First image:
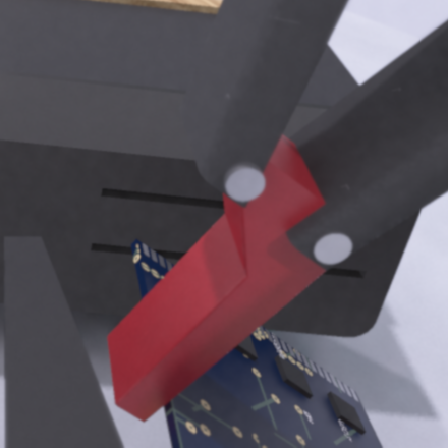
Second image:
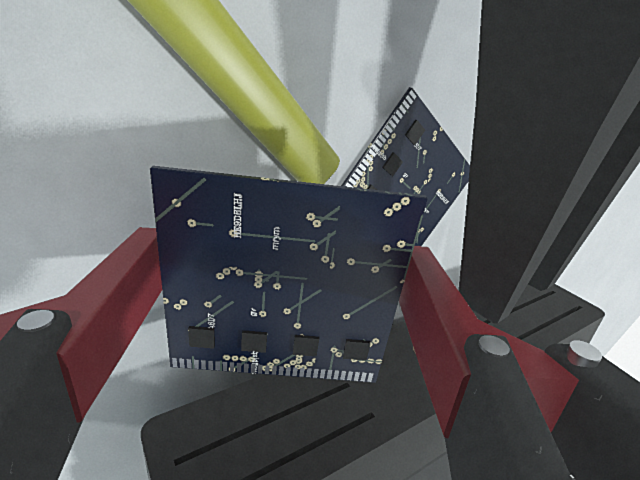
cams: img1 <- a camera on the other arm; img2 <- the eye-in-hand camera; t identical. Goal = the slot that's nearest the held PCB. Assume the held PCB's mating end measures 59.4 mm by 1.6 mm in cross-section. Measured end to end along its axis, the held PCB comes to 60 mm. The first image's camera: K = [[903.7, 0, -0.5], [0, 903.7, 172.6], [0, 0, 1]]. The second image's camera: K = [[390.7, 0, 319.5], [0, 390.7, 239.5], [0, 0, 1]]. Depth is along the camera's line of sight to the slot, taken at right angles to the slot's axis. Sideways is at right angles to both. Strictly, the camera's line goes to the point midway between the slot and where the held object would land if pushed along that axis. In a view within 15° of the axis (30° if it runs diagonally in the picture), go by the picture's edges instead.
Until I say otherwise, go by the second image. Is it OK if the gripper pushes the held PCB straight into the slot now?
No. Swing the held PCB's rear end 2.2° away from the camera, pivoting on its leading end. Twist it 31.2° counterclockwise, as seen from its rear end. Then guide it straight in.
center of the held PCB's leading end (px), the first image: (247, 320)
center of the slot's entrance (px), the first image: (228, 260)
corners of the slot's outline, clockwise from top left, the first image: (94, 243), (363, 270), (360, 278), (93, 251)
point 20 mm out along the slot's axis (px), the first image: (248, 320)
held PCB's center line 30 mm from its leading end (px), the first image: (287, 429)
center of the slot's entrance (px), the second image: (272, 418)
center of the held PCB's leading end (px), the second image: (275, 373)
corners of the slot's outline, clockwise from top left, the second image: (175, 459), (346, 382), (349, 386), (177, 465)
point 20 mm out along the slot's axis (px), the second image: (274, 373)
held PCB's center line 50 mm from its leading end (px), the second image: (288, 222)
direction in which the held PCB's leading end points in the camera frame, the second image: [-0.12, 0.86, 0.50]
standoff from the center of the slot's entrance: 20 mm
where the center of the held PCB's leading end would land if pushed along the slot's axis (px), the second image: (272, 418)
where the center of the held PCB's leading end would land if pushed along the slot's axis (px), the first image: (228, 261)
